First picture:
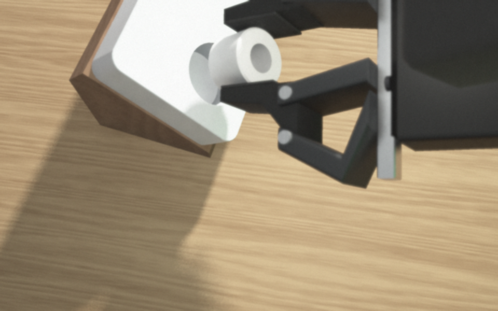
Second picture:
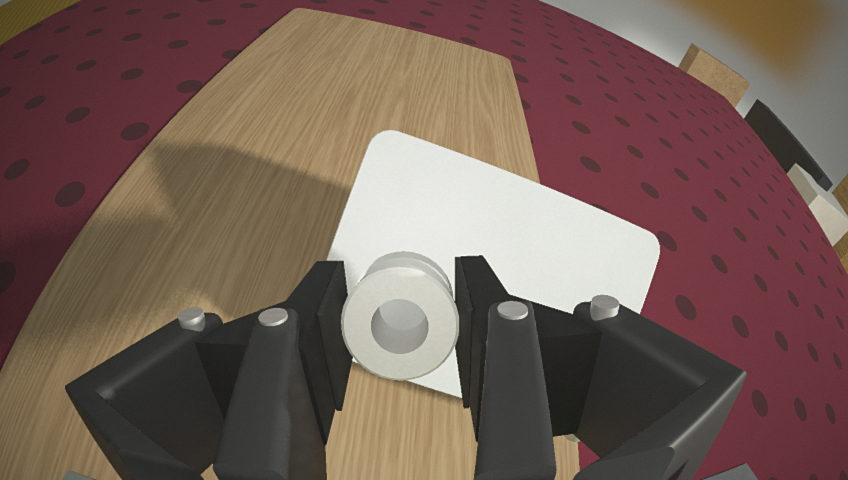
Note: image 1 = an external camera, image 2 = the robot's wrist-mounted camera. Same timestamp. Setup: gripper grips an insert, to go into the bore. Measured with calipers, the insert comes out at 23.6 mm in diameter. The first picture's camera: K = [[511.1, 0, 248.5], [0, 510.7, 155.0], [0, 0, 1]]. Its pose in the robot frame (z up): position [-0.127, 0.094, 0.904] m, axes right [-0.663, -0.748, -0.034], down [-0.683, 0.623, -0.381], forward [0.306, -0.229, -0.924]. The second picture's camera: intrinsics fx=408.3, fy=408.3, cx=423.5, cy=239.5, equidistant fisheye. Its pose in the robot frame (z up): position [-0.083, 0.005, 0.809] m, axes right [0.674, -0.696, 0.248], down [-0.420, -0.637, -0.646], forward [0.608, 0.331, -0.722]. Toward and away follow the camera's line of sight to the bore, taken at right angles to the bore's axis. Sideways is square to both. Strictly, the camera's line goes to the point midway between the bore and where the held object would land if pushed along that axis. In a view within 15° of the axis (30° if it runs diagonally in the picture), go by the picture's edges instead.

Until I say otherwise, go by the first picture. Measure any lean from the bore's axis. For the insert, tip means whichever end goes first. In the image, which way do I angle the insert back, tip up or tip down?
Tip down
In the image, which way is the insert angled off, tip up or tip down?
Tip up
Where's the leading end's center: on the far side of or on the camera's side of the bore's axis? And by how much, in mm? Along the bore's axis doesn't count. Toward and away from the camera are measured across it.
0.4 mm to the camera's side
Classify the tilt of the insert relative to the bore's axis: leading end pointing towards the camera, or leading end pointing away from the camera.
Towards
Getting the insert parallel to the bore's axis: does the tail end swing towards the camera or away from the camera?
Towards
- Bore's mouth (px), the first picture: (215, 73)
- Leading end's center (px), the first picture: (231, 66)
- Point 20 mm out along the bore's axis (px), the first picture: (245, 63)
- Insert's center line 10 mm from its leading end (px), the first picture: (248, 61)
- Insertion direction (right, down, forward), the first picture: [-0.64, 0.07, 0.76]
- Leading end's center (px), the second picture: (403, 306)
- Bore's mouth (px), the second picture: (403, 301)
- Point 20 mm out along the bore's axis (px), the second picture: (400, 316)
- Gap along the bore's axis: 11.9 mm
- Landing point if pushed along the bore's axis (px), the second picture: (404, 298)
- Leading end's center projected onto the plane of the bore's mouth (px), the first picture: (214, 72)
